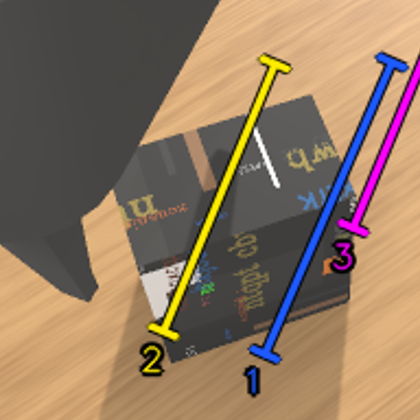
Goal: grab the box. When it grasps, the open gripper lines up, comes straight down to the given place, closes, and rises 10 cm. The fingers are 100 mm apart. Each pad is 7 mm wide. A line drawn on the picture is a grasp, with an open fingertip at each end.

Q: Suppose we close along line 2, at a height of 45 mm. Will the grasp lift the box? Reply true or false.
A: true
